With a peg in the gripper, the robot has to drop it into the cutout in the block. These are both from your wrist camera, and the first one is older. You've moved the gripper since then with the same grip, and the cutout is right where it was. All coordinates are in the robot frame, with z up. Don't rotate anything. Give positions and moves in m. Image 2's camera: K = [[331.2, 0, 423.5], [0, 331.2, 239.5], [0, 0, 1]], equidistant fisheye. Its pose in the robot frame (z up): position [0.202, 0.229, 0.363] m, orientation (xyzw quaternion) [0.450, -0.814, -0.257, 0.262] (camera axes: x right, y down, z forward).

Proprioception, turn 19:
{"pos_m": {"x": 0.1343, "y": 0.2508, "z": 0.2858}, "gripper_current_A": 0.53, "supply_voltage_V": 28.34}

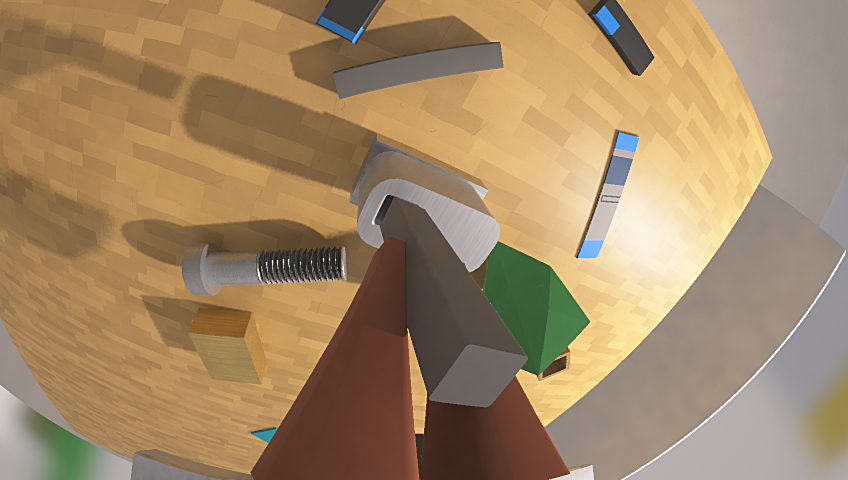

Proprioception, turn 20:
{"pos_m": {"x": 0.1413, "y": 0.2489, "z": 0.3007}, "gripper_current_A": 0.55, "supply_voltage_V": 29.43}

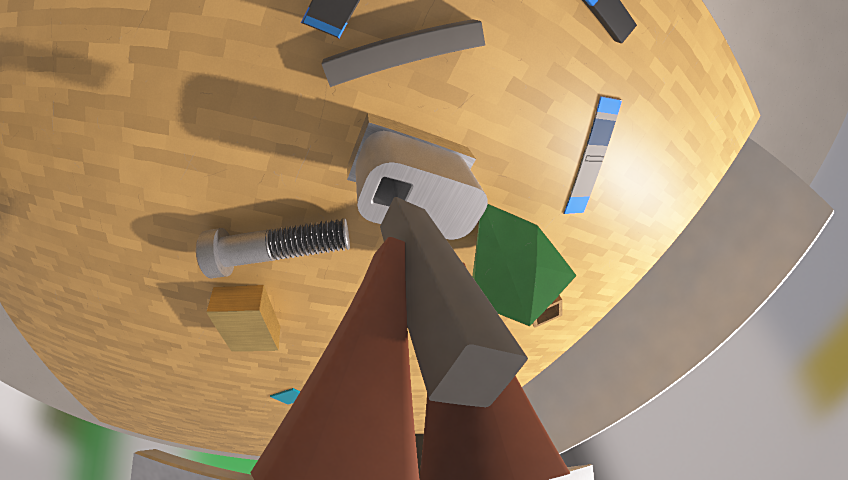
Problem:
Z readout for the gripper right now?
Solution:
0.3007
